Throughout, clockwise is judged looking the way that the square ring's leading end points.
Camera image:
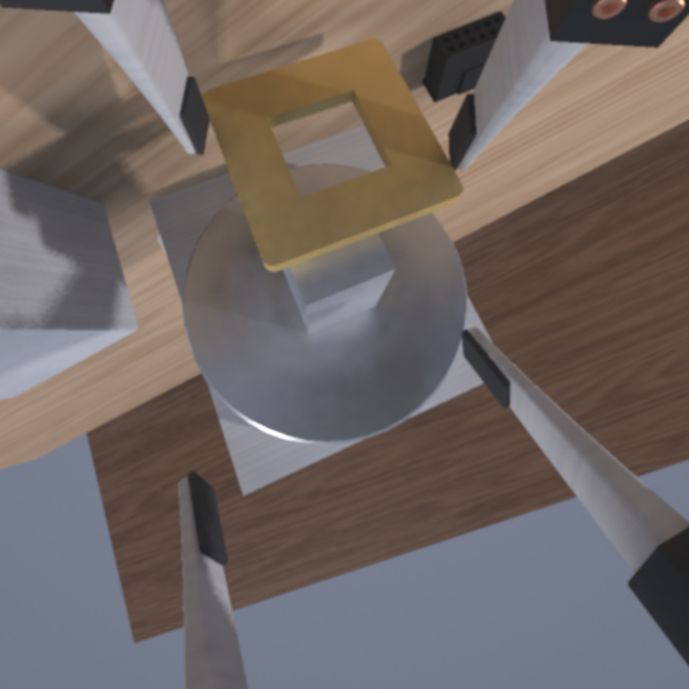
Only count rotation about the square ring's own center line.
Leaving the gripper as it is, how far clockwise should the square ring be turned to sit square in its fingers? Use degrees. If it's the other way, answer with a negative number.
+26
